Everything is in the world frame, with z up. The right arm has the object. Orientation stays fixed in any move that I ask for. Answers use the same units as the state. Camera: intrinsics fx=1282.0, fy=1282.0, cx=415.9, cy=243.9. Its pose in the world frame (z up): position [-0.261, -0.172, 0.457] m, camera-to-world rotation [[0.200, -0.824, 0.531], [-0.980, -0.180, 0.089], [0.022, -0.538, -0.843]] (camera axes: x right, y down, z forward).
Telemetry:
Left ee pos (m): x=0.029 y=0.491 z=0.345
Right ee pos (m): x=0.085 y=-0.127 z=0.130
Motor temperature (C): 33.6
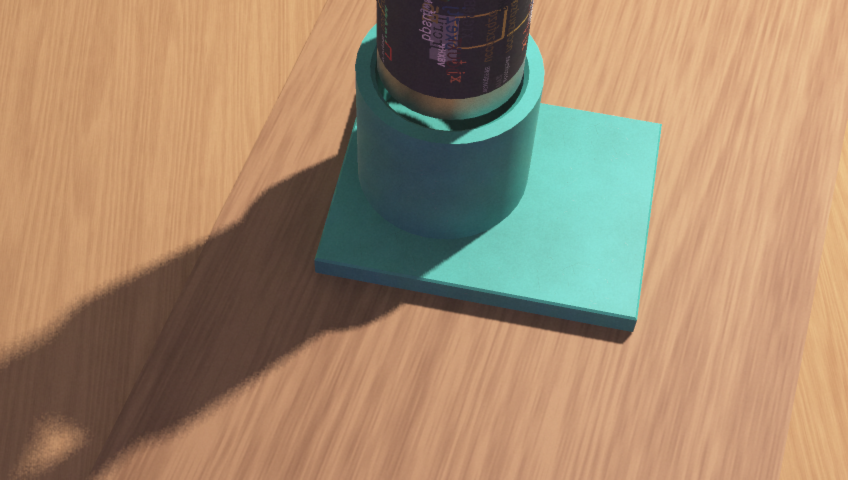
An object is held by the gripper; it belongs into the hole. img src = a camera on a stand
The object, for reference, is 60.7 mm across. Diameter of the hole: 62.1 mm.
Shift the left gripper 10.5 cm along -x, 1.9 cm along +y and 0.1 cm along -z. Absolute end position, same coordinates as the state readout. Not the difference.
x=-0.076 y=0.510 z=0.344

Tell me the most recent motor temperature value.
33.6 C
